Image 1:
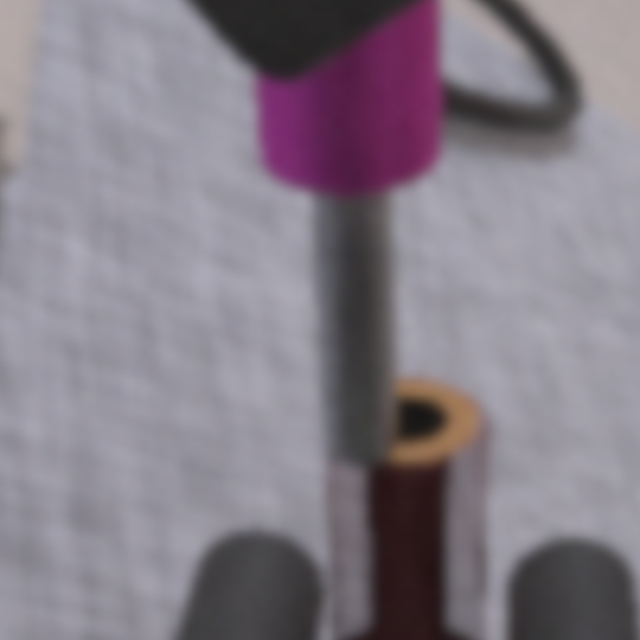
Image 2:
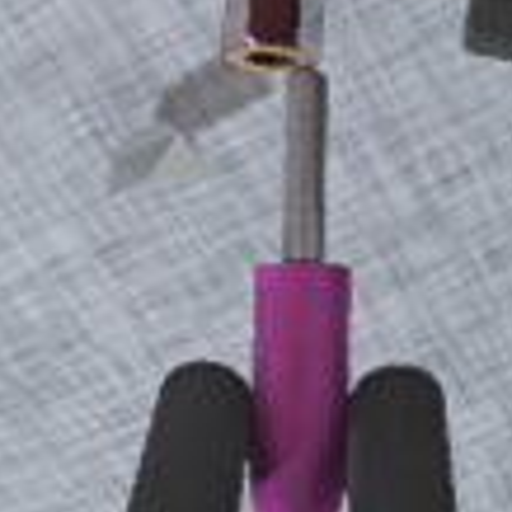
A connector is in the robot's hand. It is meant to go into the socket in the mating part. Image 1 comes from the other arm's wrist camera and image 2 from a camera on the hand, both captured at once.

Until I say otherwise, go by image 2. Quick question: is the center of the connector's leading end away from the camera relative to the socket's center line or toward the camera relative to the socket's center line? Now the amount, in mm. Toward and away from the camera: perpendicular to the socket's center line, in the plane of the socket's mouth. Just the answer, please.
Away, 2 mm
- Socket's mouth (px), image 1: (406, 419)
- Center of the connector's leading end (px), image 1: (360, 449)
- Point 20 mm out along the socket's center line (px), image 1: (402, 79)
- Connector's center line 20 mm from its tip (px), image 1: (348, 112)
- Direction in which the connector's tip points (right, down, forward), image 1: [0.04, 0.86, 0.50]
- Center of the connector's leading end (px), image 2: (306, 71)
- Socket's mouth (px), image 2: (270, 59)
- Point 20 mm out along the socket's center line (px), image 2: (251, 281)
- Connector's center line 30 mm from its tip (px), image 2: (299, 404)
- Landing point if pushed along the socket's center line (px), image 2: (306, 68)
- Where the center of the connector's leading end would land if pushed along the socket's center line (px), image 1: (360, 453)
